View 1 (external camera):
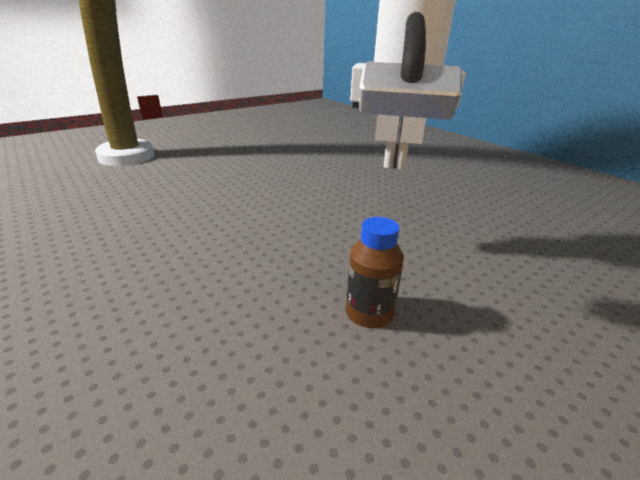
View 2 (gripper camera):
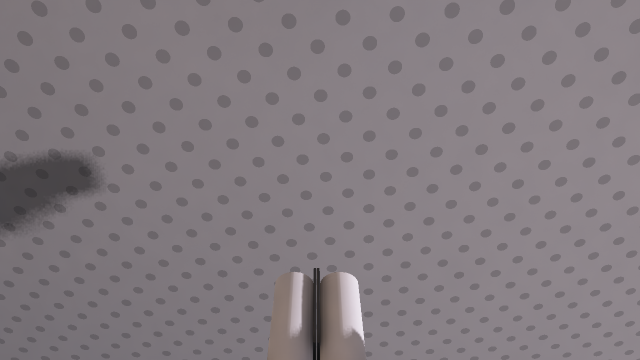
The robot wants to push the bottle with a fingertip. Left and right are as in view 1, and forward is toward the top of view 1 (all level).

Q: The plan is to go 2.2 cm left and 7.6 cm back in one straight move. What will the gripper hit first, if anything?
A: Nothing
